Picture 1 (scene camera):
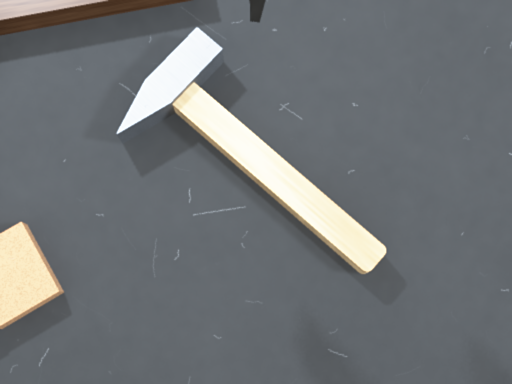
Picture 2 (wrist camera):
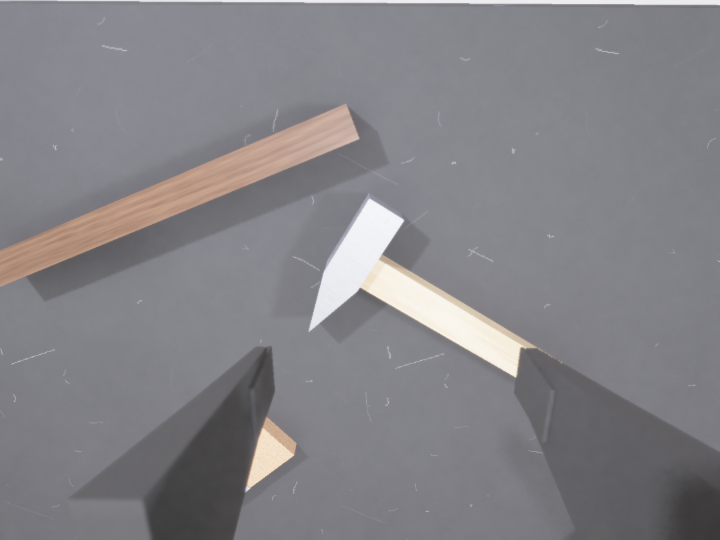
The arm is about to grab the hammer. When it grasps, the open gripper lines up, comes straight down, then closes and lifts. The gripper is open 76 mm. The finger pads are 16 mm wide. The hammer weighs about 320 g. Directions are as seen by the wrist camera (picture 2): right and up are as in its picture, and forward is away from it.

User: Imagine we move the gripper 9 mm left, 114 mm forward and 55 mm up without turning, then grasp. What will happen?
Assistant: It's held firmly, and lifts cleanly.

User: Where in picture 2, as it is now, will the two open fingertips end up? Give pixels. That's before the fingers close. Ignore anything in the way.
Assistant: [299, 228] and [428, 228]

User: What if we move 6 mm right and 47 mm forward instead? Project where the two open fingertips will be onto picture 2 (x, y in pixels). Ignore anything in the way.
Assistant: [311, 342] and [489, 343]

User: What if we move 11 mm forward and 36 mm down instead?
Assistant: [280, 467] and [503, 469]

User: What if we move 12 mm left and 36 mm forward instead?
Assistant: [262, 347] and [452, 348]

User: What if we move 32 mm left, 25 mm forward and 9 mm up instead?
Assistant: [201, 329] and [404, 330]

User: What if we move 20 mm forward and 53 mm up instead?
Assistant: [285, 210] and [495, 210]

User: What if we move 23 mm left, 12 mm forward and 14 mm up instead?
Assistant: [214, 320] and [436, 321]

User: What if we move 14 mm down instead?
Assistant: [273, 414] and [516, 415]
